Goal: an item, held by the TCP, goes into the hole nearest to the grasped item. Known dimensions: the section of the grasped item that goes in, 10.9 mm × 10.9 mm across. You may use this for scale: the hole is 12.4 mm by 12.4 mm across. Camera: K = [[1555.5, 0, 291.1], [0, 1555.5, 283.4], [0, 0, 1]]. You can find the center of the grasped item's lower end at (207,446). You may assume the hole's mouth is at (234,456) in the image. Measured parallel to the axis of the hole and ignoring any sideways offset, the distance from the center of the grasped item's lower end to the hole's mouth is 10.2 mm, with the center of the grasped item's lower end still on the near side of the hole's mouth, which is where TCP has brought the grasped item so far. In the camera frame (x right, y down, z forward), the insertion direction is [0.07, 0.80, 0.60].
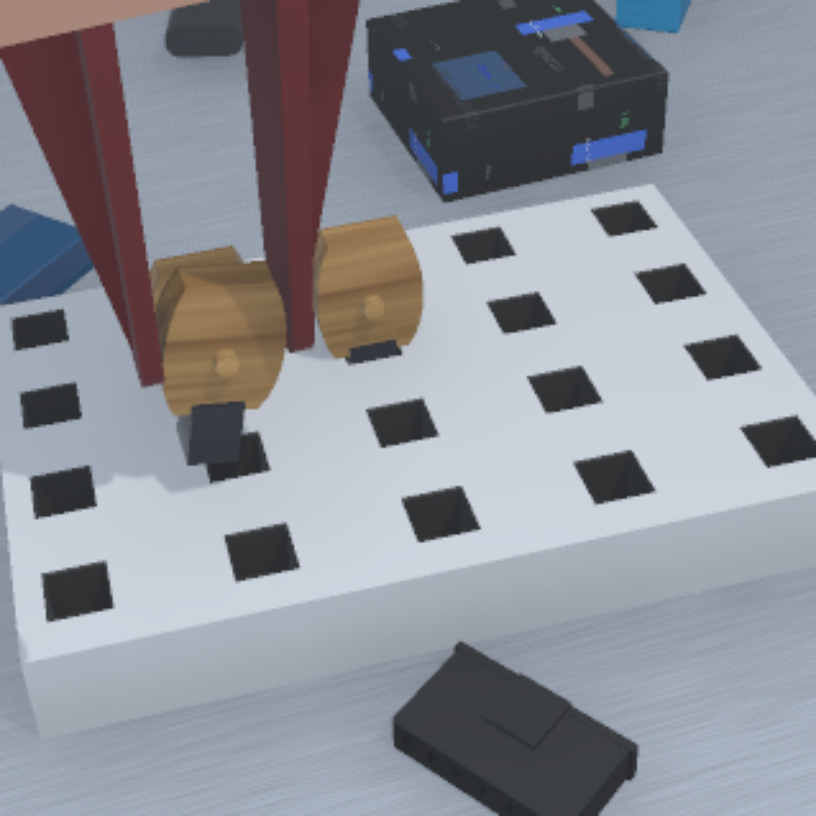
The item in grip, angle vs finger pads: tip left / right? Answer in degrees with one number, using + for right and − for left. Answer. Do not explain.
-11
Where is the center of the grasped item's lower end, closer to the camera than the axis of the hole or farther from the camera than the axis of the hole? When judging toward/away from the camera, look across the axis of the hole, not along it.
closer
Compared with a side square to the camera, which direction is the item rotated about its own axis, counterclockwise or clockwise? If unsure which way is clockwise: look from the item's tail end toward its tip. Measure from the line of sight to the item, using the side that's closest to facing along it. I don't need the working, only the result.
counterclockwise
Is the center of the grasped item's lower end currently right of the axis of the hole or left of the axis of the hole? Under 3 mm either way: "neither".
left
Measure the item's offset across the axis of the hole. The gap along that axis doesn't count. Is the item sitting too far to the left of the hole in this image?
Yes
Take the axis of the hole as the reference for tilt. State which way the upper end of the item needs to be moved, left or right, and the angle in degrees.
Left, 11 degrees
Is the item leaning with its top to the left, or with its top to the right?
Top to the right
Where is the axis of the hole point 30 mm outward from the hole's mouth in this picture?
(220,349)
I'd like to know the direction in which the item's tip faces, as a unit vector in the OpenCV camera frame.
[-0.11, 0.81, 0.58]
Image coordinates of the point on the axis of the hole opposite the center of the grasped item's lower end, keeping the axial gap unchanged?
(230,421)
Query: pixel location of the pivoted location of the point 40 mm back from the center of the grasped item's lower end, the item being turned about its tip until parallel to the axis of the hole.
(185,294)
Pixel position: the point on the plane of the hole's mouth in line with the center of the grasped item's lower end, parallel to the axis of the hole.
(212,481)
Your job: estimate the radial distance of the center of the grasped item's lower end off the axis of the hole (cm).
0.88 cm
